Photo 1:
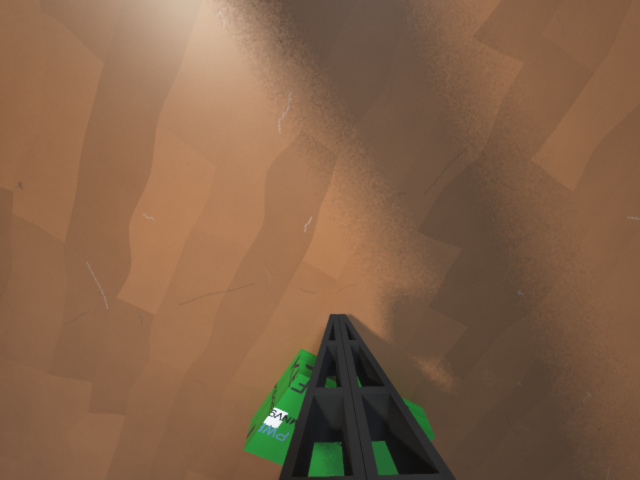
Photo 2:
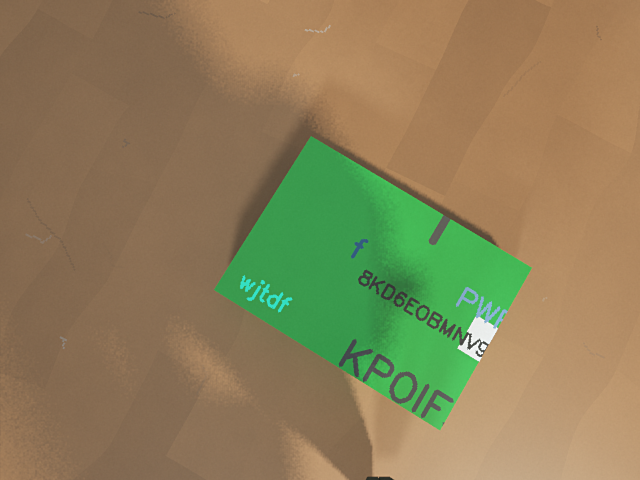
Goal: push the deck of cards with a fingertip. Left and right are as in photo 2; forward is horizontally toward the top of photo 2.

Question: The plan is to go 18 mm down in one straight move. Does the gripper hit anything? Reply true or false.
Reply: true
